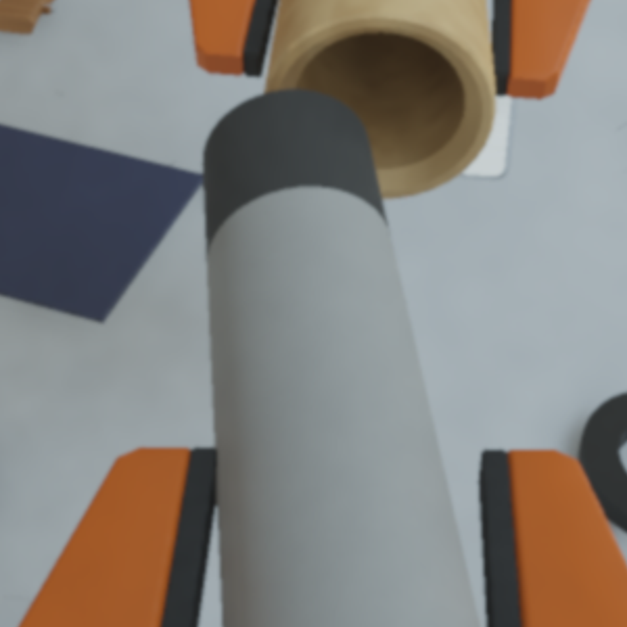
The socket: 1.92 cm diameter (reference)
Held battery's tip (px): [286, 155]
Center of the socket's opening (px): [379, 113]
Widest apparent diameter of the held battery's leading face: 168 px
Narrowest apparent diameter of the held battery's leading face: 130 px
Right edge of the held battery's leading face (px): [368, 152]
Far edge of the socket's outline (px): [372, 179]
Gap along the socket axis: 3.1 mm
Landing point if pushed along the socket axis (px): [289, 137]
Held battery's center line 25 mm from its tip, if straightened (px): [263, 326]
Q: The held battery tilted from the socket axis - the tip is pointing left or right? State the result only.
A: Left
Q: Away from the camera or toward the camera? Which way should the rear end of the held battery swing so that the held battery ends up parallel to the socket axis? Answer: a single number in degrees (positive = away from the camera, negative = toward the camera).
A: 1
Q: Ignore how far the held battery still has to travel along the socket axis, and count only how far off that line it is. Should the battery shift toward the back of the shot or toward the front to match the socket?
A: Toward the front
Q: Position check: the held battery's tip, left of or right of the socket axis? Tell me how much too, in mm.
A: 9.8 mm left
